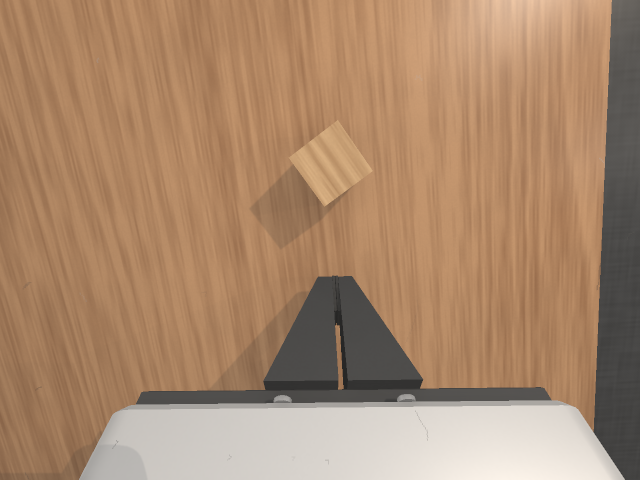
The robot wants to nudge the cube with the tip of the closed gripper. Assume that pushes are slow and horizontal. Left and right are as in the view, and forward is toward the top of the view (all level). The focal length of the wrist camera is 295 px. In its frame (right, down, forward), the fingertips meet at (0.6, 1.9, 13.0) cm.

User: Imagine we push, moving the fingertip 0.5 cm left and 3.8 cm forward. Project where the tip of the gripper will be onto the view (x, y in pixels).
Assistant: (324, 196)

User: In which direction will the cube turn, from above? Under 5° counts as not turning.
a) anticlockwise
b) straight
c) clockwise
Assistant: c
